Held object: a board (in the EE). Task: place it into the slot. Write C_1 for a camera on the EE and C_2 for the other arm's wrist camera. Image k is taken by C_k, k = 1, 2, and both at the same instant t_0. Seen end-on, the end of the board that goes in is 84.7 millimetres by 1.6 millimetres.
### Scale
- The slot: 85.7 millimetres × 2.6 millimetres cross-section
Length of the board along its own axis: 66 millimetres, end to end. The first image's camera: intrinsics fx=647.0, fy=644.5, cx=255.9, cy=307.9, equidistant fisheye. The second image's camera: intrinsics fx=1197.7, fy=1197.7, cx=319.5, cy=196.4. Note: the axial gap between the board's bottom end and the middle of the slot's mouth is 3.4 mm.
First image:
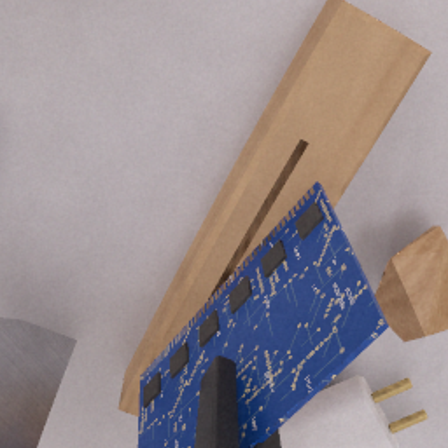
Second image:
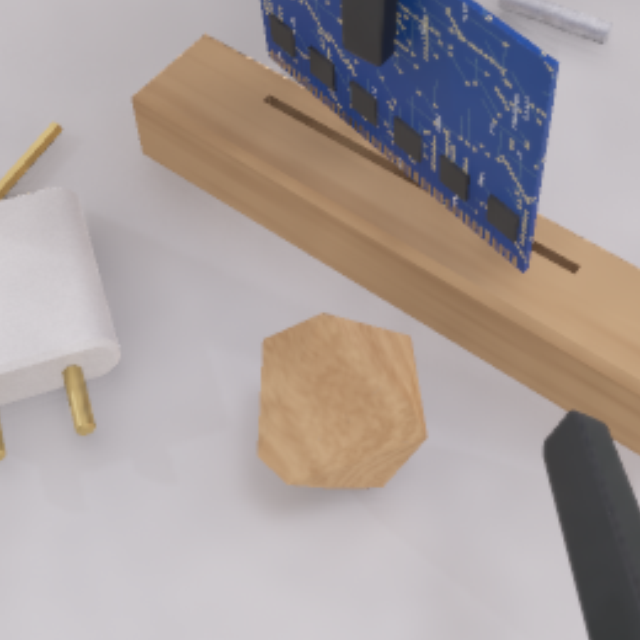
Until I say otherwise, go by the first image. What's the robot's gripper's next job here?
Tilt the board's back end 4° left, pivoting on its leading end. Twist it 12° counterclockwise, as seen from its back end. Shift the board 3.0 mm right and 5.9 mm towards the camera. Then push it straight in.

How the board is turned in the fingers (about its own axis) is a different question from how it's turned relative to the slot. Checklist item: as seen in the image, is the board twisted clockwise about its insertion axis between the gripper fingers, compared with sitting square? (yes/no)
Yes

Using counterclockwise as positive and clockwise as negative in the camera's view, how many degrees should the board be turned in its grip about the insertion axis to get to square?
+12°

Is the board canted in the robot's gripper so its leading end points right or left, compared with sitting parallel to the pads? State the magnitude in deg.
left, 5°

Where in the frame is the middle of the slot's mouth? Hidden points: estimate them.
(232, 264)

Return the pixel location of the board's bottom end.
(222, 287)

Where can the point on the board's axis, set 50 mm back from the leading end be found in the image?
(237, 404)

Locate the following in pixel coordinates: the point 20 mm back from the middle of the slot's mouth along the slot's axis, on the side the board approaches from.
(233, 300)

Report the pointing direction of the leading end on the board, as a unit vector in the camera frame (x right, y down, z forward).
[-0.11, -0.57, 0.81]

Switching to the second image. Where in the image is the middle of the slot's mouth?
(412, 178)

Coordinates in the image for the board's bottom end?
(389, 155)

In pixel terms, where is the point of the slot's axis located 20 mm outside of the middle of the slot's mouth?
(416, 119)

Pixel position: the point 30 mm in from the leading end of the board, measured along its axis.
(386, 68)

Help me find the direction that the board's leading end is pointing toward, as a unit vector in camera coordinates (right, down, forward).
[0.06, 0.57, 0.82]

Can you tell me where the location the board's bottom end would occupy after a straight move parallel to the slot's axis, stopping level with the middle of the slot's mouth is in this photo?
(388, 165)

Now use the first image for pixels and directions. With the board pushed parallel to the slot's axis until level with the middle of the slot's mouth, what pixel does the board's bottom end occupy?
(222, 281)

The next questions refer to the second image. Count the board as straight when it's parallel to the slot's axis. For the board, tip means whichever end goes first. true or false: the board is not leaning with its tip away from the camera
false

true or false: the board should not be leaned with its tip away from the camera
true
